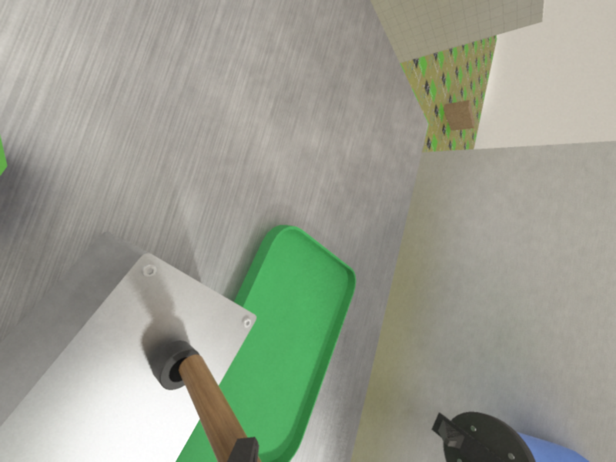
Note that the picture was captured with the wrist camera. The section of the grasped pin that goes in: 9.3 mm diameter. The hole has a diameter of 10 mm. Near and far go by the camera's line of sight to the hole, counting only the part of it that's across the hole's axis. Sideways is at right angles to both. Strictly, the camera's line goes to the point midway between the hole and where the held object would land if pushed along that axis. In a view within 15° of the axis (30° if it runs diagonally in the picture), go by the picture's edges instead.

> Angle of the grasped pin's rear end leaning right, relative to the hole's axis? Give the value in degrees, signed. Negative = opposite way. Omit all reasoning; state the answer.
-10
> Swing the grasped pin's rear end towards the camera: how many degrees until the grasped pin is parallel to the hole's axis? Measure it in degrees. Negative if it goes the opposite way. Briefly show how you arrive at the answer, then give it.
Tip at (191, 365)
30 mm back along its center line: (221, 425)
If it were straight, that would be at (234, 408)
The difference has a component of 1.6 px farther from the camera
At about 1.99 px/mm, that's 1.6 / 1.99 = 0.8 mm
Its rear end leans asin(0.8 / 30) = 2° that way, so its tip points closer to the camera
Answer: 2
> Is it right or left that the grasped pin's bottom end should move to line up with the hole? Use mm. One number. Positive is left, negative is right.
3.3
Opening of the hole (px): (181, 369)
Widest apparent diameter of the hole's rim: 30 px
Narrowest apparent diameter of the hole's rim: 19 px
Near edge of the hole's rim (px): (175, 362)
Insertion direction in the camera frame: [-0.75, -0.13, 0.65]
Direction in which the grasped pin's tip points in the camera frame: [-0.64, -0.25, 0.73]
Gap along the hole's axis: 4.2 mm
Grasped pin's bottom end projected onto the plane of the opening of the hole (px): (187, 360)
